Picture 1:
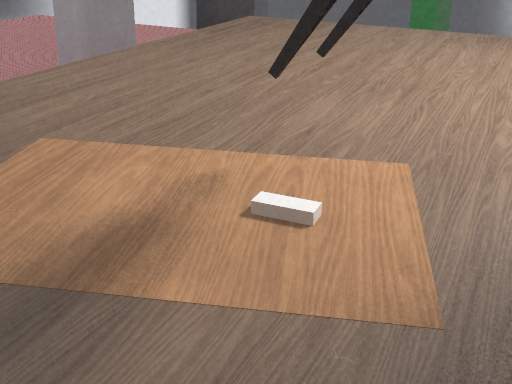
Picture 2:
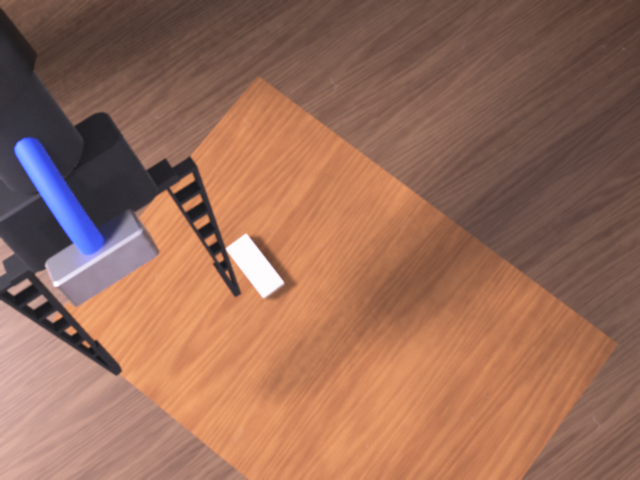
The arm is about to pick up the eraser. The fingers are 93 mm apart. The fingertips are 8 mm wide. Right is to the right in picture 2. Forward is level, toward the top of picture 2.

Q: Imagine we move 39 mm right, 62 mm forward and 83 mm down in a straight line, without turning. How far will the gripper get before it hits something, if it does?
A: All the way
